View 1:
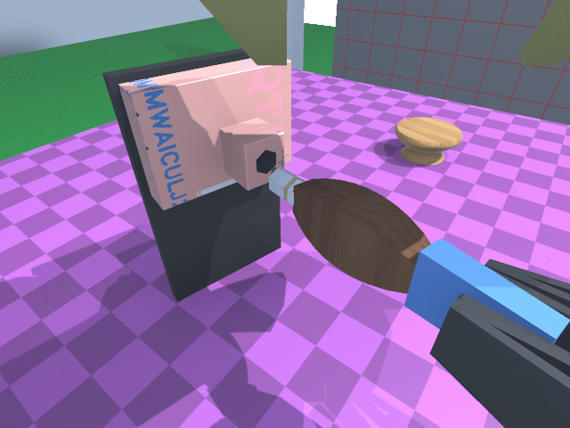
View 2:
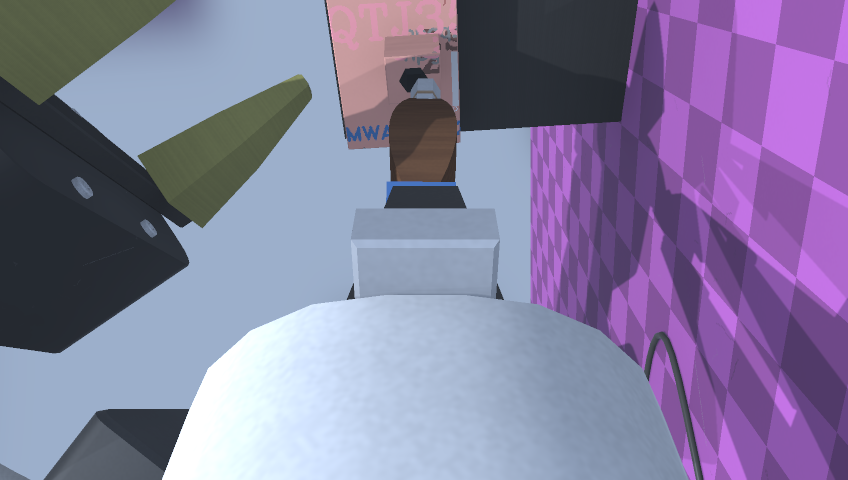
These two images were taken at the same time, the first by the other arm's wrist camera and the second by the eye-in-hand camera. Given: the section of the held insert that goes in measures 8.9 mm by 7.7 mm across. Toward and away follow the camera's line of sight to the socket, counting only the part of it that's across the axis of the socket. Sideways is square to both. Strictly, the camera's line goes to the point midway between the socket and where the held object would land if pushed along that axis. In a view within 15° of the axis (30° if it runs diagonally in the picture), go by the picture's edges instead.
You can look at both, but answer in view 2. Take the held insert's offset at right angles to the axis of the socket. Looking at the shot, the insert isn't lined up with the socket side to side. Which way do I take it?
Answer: Left
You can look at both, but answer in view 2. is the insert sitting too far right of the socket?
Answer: yes
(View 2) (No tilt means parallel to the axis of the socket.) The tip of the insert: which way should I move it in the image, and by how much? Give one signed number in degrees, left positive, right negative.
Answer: 2.7°
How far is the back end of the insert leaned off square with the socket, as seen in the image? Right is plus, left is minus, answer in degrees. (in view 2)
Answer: -2.7°
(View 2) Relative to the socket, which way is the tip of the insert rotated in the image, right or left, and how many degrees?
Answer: Right, 2.7 degrees
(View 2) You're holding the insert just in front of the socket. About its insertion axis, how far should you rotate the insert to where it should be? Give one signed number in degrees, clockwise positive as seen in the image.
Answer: -3.3°
